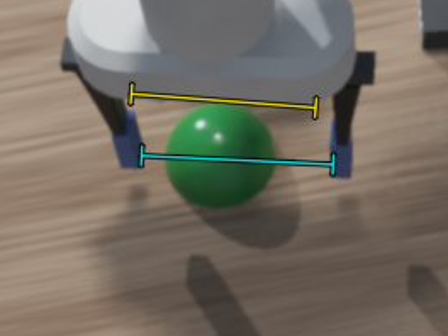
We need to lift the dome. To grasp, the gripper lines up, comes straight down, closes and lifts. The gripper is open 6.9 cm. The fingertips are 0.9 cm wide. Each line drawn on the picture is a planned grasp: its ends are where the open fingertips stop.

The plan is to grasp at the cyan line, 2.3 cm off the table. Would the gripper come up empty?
Yes.
